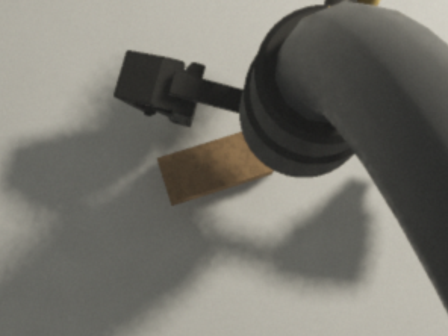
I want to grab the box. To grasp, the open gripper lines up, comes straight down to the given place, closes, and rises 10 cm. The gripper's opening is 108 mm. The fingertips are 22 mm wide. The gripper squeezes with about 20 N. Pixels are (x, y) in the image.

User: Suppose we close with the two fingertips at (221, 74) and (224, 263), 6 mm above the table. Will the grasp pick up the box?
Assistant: Yes
